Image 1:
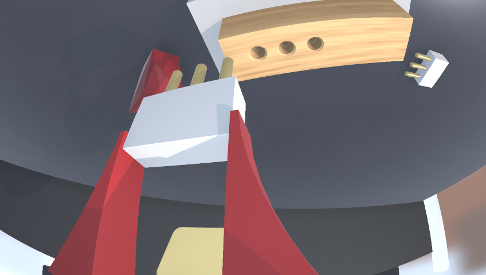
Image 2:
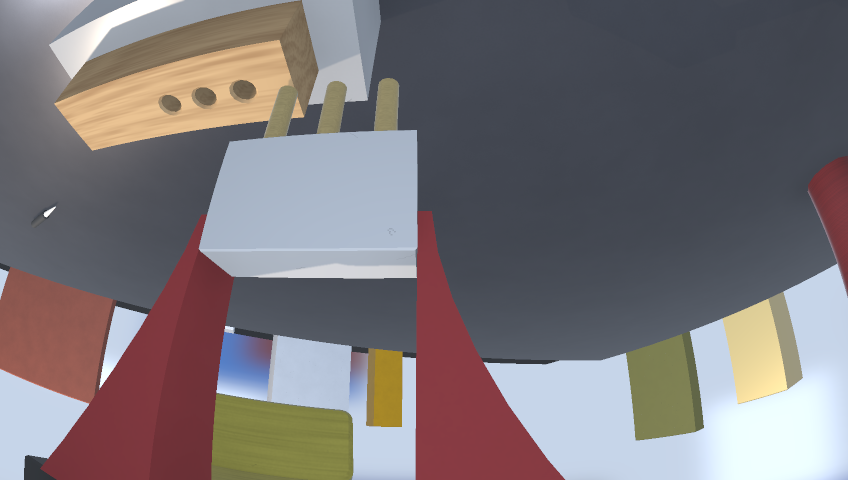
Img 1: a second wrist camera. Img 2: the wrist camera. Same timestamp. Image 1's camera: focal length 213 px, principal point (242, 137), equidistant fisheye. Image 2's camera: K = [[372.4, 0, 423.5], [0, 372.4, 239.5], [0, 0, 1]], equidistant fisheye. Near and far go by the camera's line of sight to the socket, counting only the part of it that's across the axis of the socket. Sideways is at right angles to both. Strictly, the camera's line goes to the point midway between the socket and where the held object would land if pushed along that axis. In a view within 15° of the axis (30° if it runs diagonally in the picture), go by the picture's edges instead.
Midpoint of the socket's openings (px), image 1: (286, 48)
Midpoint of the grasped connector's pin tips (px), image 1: (201, 67)
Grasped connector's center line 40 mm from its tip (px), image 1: (180, 145)
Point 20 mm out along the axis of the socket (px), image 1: (293, 80)
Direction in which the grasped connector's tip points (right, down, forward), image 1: [0.04, -0.81, 0.59]
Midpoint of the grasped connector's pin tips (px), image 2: (337, 88)
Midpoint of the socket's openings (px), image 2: (204, 98)
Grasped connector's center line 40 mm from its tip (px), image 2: (310, 247)
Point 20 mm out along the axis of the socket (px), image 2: (175, 156)
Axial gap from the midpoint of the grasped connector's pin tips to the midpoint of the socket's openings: 2.0 mm
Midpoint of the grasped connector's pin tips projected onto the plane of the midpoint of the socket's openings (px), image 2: (338, 83)
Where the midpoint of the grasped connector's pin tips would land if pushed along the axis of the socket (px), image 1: (202, 65)
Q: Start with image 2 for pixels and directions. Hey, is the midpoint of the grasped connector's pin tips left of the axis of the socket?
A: No
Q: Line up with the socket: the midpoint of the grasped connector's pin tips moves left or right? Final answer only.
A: Left
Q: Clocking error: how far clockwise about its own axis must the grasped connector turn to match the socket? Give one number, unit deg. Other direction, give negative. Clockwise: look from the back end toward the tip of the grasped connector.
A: -1
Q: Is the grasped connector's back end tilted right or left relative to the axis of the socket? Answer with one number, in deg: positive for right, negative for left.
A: +2
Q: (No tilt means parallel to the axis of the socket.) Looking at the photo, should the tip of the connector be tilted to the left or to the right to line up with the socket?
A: To the right.
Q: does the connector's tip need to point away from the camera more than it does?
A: yes
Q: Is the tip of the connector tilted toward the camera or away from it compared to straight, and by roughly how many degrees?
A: Toward the camera, 2°
